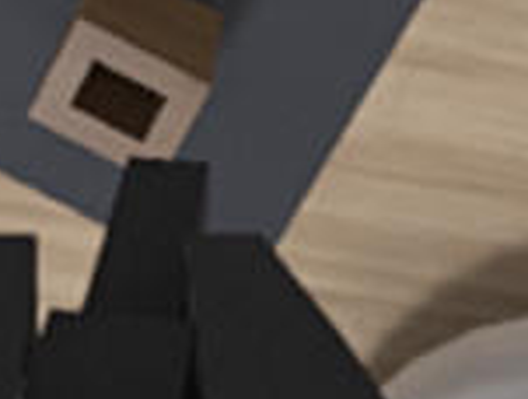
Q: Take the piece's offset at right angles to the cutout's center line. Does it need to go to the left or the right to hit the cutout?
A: left

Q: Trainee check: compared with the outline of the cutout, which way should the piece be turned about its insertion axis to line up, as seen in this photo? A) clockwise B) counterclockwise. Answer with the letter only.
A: A

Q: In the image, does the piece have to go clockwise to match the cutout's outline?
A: Yes.
